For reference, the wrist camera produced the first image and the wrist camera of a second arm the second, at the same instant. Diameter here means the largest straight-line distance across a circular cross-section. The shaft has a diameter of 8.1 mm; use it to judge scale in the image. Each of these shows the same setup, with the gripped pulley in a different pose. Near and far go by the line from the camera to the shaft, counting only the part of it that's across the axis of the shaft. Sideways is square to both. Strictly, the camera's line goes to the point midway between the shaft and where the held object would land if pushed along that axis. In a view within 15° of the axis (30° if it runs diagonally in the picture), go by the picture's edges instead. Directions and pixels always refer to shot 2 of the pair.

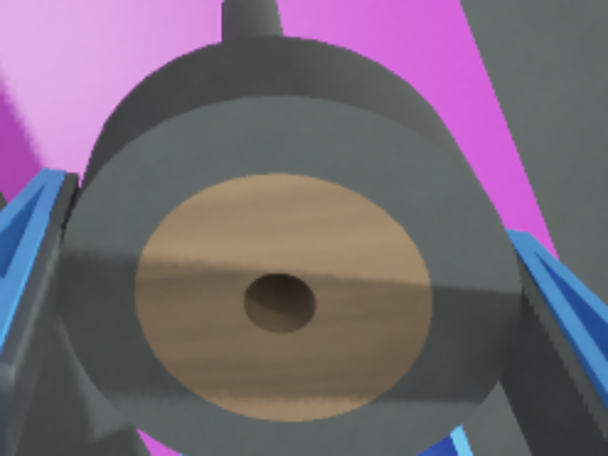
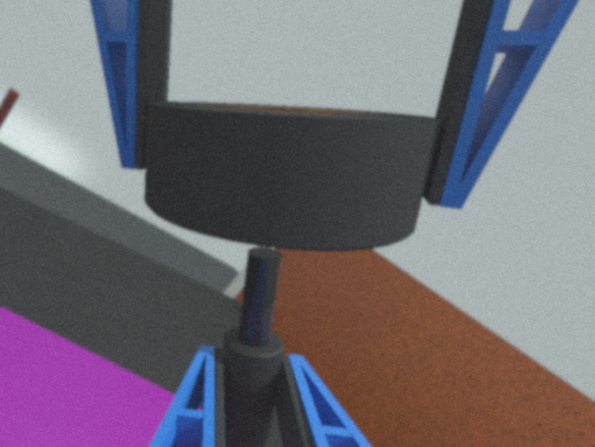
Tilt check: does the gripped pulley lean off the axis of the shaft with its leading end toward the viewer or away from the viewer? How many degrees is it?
0°
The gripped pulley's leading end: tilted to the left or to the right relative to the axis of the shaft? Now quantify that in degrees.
0°
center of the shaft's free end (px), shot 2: (264, 252)
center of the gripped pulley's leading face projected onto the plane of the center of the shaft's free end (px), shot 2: (264, 252)

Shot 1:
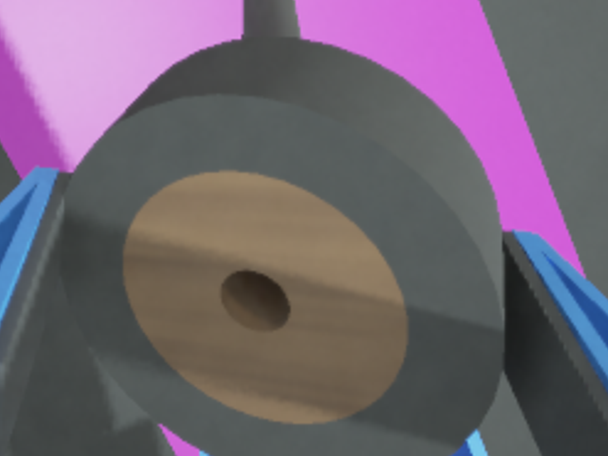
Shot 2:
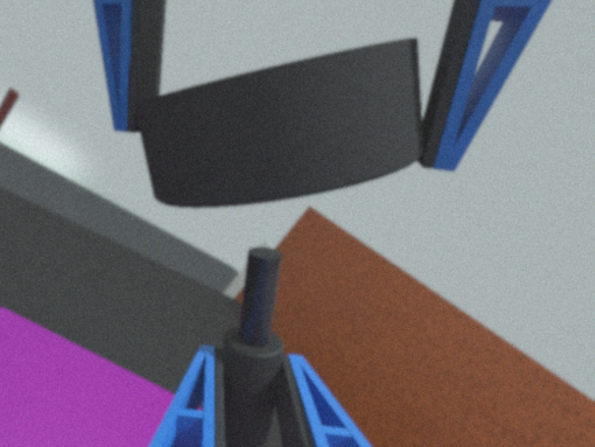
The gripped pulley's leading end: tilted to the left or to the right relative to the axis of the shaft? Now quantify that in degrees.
right, 15°
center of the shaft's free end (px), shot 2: (264, 252)
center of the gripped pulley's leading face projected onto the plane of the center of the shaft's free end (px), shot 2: (267, 247)

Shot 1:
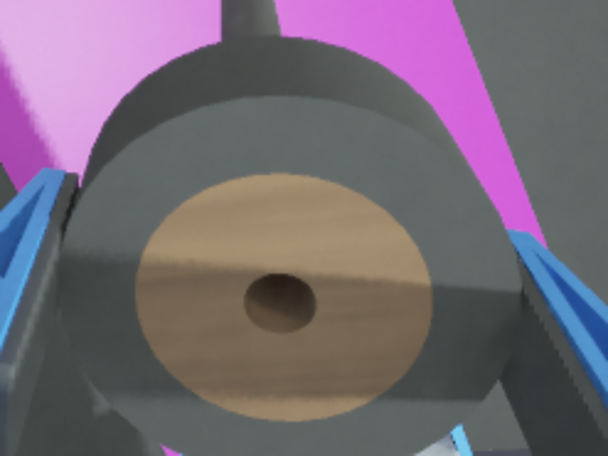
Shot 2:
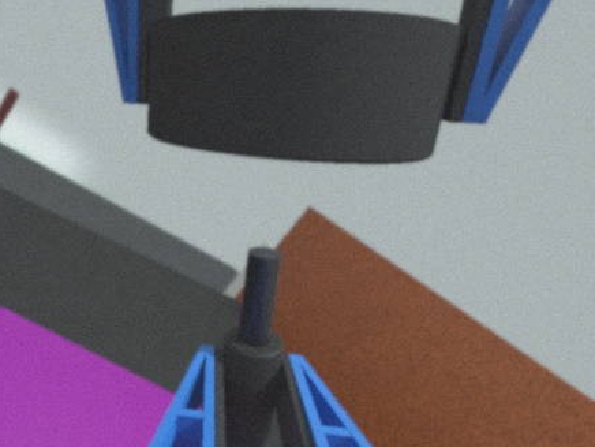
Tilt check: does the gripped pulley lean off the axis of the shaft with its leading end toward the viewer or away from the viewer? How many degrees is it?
0°
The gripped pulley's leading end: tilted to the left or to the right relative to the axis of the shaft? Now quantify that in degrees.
0°
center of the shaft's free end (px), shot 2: (264, 252)
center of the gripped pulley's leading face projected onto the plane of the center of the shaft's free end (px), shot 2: (265, 252)

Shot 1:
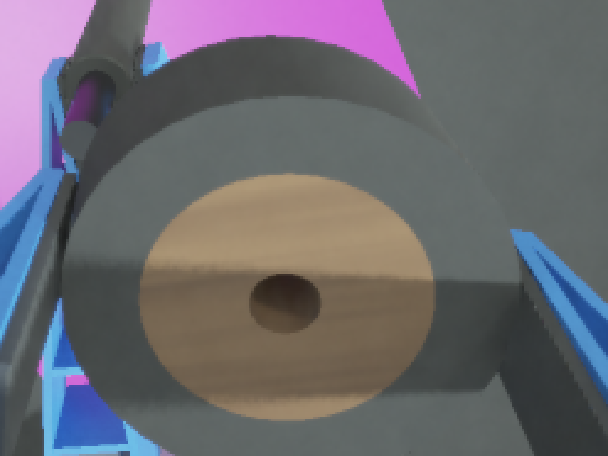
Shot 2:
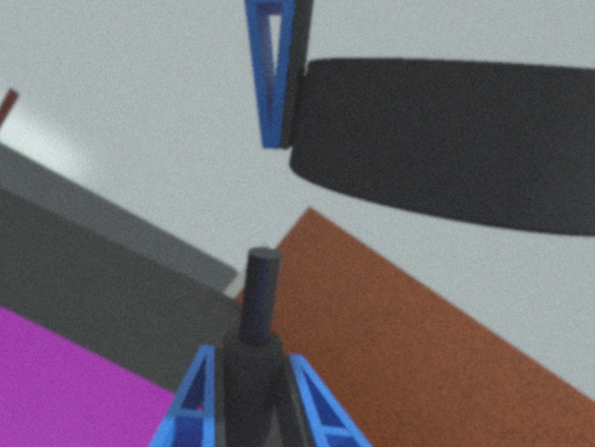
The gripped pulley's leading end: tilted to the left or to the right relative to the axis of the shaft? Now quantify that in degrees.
left, 3°
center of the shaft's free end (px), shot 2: (264, 252)
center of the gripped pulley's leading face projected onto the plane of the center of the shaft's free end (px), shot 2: (413, 275)

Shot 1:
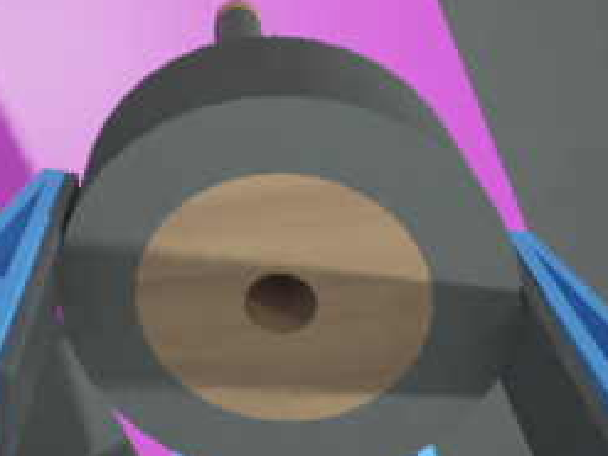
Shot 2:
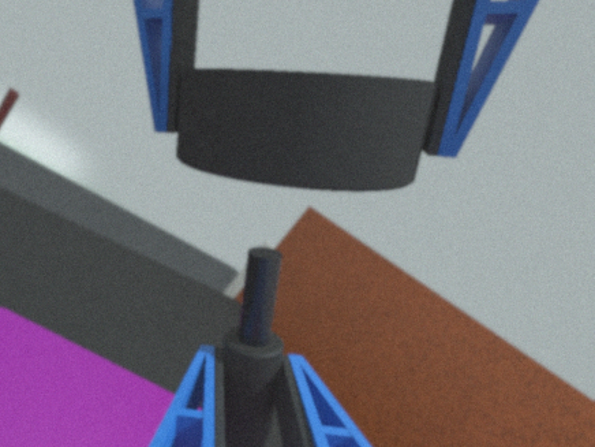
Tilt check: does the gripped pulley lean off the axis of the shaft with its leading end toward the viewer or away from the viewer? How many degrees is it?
0°
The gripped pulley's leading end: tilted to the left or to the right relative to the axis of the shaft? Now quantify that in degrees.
left, 1°
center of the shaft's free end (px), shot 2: (264, 252)
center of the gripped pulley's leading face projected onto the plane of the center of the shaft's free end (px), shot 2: (278, 232)
